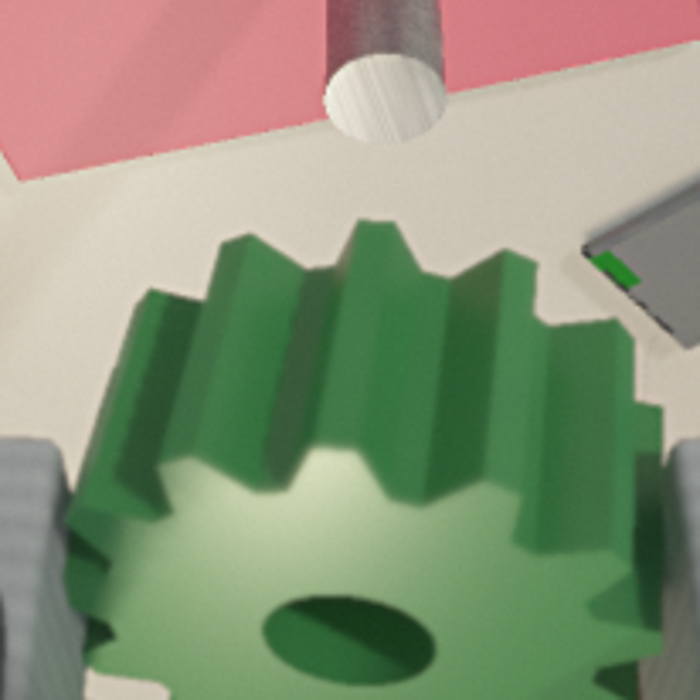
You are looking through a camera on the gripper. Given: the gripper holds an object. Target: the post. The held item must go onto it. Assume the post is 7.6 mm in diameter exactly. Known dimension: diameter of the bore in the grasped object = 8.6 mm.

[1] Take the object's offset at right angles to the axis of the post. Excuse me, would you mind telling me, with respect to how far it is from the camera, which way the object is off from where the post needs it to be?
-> Too far from the camera

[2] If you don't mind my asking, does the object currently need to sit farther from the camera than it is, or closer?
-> closer

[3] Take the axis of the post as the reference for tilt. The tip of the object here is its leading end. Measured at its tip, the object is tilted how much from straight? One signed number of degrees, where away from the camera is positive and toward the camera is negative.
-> +4°

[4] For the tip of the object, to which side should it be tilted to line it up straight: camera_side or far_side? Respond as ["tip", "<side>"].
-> ["tip", "camera_side"]

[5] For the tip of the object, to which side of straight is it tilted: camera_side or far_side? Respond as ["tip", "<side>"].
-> ["tip", "far_side"]

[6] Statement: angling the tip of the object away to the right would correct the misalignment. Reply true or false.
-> false

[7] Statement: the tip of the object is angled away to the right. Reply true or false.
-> true
